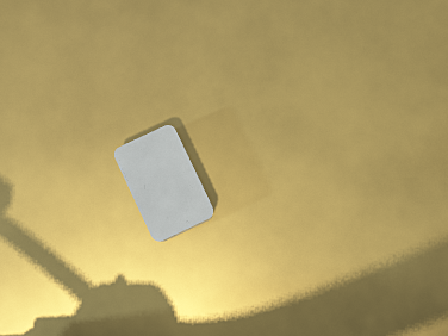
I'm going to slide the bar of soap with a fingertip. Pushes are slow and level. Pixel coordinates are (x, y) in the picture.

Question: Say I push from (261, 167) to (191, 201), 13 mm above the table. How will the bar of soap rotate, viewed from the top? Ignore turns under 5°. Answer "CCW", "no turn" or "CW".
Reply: CW
